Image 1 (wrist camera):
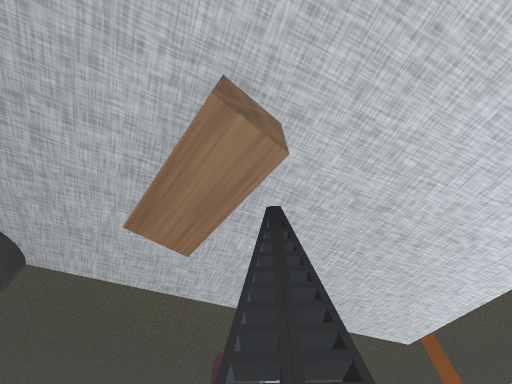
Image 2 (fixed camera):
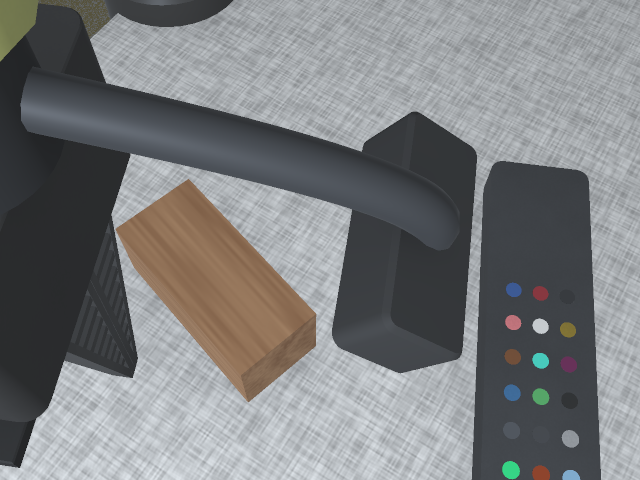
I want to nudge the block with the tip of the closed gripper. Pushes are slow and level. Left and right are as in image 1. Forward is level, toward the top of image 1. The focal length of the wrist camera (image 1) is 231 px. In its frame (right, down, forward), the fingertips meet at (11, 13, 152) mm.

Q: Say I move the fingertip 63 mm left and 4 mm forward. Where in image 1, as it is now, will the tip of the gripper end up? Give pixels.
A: (176, 207)

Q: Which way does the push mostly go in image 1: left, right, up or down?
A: left

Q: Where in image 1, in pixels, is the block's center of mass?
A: (203, 173)

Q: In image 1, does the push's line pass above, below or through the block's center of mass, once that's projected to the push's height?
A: Below it

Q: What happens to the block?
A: It slides, and turns clockwise by about 30° (seen from above).

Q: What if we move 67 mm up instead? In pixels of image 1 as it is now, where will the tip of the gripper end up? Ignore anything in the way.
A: (284, 315)

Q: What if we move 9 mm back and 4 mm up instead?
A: (273, 225)

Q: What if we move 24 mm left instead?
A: (236, 211)

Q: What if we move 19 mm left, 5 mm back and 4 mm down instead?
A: (244, 213)
